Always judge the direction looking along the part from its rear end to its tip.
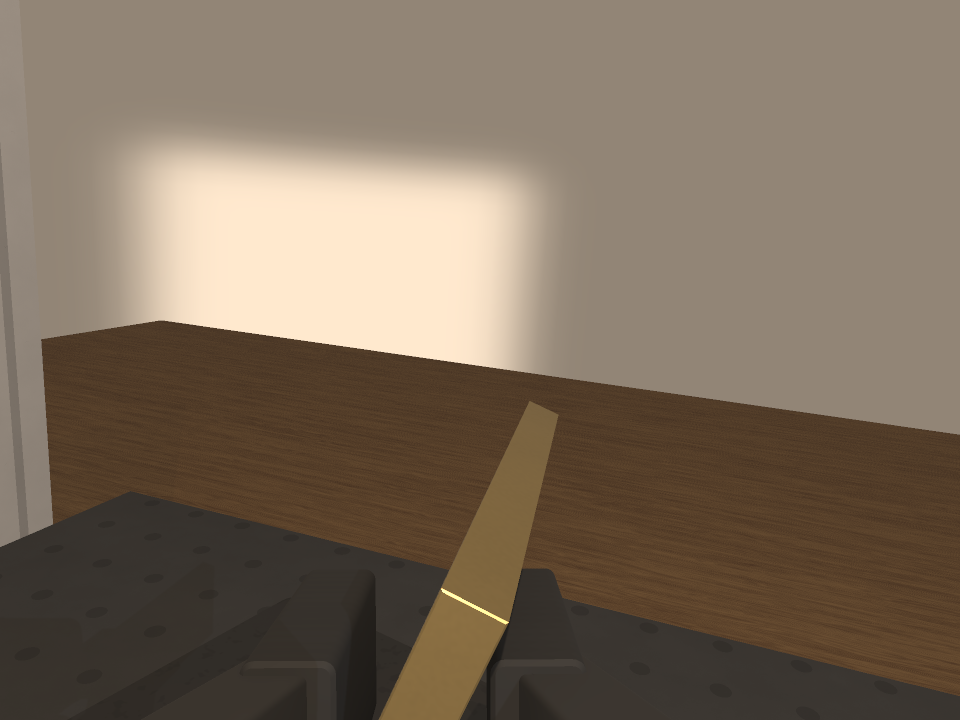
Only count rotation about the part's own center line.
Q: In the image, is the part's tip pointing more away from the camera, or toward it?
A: Away
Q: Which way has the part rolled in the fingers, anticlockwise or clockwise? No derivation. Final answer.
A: Clockwise
